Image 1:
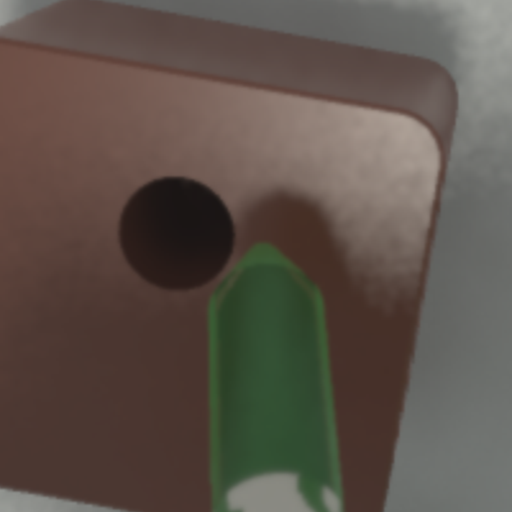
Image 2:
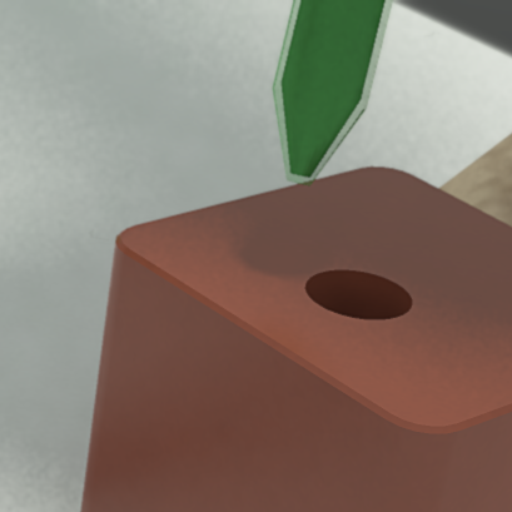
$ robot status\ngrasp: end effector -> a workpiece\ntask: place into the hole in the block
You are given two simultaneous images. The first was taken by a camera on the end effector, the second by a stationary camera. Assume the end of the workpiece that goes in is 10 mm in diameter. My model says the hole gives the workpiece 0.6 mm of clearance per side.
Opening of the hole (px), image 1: (176, 233)
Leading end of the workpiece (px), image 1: (263, 254)
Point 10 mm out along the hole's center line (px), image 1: (157, 257)
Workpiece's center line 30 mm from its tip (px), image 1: (275, 463)
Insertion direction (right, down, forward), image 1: [0.05, -0.25, 0.97]
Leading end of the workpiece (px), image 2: (298, 183)
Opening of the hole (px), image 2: (358, 294)
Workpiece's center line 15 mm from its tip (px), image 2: (332, 41)
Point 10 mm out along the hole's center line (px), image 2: (375, 207)
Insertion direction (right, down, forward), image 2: [-0.10, 0.87, 0.49]
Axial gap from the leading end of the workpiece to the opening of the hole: 9.2 mm
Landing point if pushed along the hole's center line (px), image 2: (284, 261)
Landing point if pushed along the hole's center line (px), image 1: (275, 233)
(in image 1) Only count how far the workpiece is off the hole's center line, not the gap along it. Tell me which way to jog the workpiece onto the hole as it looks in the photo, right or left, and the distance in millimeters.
Left, 9.5 millimeters
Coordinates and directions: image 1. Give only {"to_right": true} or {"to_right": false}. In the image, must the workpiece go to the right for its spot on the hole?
{"to_right": false}
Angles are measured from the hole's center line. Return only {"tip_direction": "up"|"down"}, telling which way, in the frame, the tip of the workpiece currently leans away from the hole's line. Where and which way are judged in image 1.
{"tip_direction": "up"}
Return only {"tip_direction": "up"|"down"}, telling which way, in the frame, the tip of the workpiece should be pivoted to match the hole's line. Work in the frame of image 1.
{"tip_direction": "down"}
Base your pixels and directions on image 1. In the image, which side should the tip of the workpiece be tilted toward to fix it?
Right
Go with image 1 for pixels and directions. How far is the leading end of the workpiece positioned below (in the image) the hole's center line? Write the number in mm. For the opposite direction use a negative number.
-0.2
